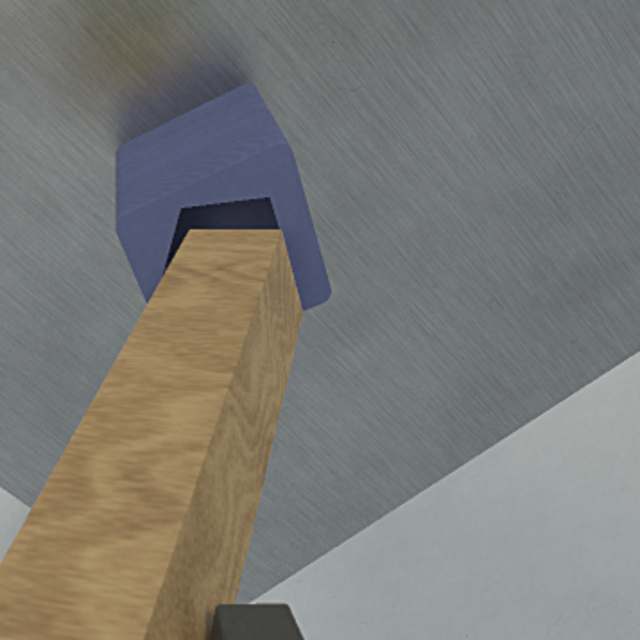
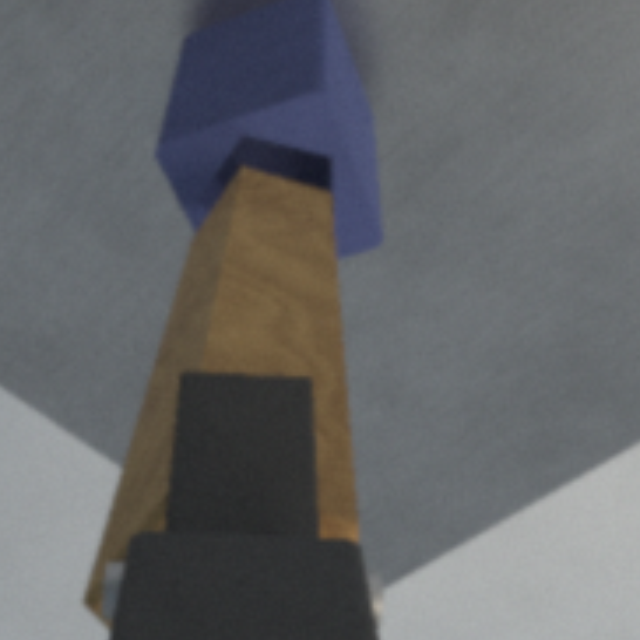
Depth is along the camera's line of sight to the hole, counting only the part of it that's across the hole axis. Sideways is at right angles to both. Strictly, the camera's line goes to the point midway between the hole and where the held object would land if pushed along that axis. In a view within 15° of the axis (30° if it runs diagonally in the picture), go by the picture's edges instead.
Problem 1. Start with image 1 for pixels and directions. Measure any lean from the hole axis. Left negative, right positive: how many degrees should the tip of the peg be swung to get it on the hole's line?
-14°
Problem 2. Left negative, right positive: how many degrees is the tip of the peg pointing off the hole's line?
14°
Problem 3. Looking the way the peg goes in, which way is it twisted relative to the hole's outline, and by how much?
Clockwise, 2°
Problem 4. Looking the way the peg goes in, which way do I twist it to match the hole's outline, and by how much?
Counterclockwise, 2°
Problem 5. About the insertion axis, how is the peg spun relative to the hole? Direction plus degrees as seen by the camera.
CW 2°
